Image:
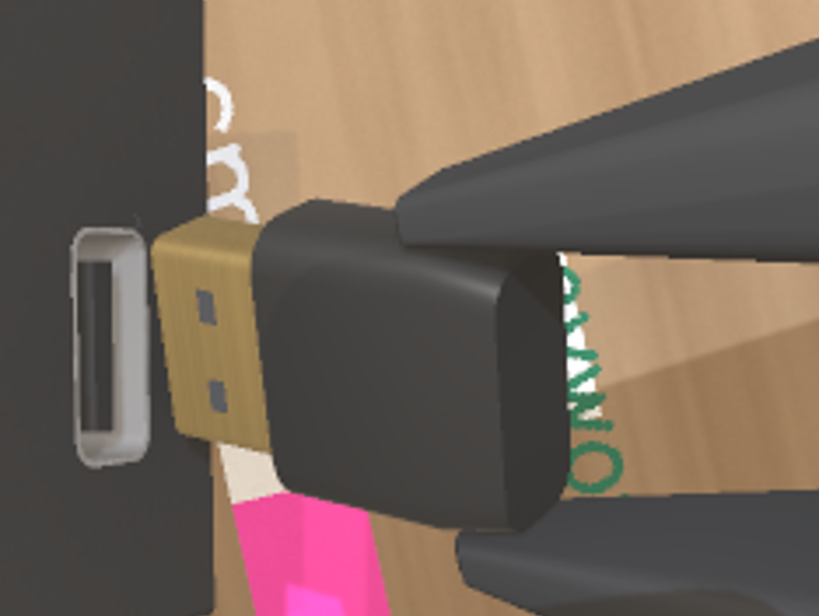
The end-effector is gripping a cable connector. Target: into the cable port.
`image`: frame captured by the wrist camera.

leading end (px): (192, 325)
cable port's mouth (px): (112, 346)
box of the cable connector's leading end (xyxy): [146, 211, 234, 439]
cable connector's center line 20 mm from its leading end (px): (400, 365)
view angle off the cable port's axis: 51.6°
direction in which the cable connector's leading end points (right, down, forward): [-0.85, -0.16, 0.50]
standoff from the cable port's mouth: 4.0 mm
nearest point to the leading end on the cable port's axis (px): (154, 346)
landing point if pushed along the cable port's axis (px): (151, 325)
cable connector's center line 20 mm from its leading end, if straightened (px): (414, 324)

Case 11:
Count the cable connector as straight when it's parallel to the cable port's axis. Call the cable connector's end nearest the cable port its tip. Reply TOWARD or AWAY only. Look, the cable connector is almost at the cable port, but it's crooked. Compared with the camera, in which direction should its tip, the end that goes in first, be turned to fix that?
TOWARD

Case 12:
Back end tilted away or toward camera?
toward

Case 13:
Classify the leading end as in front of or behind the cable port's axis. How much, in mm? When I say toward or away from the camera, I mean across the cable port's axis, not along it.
5.0 mm behind

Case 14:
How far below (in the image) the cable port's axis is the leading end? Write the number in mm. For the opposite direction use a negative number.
-1.6

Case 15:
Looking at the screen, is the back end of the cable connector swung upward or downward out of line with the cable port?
downward

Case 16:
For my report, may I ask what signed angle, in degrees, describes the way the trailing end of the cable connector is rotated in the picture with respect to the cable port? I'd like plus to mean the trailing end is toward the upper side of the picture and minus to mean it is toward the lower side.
-8.7°

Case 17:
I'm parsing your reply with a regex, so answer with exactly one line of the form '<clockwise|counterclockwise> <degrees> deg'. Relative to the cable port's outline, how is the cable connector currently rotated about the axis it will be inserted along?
counterclockwise 19.6 deg

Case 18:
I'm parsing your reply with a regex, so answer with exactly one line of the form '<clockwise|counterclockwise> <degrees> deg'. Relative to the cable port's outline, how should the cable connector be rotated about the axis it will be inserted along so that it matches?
clockwise 19.6 deg
